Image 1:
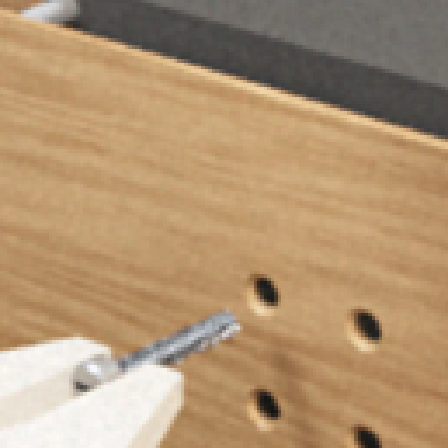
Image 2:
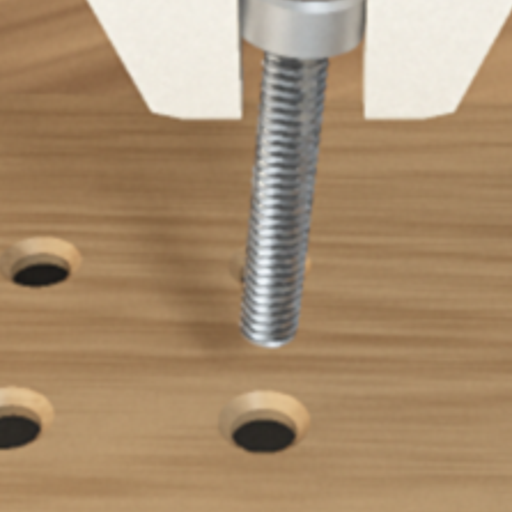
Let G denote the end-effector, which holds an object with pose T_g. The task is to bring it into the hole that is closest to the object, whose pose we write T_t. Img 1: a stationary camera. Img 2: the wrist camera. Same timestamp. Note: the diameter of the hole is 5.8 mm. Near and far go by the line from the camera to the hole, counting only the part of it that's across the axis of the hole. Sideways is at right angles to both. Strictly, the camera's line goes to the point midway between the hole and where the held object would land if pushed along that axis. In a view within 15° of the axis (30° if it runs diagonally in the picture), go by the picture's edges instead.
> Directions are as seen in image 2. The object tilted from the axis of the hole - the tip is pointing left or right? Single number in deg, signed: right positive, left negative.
-4
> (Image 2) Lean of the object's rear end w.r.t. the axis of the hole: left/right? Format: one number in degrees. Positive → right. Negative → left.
+4
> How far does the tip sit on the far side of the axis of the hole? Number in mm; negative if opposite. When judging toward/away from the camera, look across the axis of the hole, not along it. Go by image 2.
+2.0
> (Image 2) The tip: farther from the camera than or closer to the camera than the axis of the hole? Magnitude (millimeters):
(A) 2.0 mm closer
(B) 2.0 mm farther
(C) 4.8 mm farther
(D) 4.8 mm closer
B
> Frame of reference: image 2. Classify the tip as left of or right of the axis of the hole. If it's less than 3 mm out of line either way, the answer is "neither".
neither
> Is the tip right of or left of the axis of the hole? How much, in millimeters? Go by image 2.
Right, 0.4 mm
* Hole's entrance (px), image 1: [261, 295]
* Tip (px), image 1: [229, 322]
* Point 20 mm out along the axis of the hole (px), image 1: [186, 336]
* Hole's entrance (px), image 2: [263, 421]
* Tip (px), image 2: [268, 330]
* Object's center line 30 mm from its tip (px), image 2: [301, 11]
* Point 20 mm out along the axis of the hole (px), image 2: [263, 233]
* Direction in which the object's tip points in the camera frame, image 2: [-0.10, 0.77, 0.63]
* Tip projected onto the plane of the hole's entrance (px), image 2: [268, 406]
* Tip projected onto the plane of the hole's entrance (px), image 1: [260, 305]
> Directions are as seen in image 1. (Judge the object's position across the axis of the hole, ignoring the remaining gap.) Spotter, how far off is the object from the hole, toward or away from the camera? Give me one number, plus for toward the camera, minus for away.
-1.5 mm
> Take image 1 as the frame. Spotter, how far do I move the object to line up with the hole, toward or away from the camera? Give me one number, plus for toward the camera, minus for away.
+1.5 mm
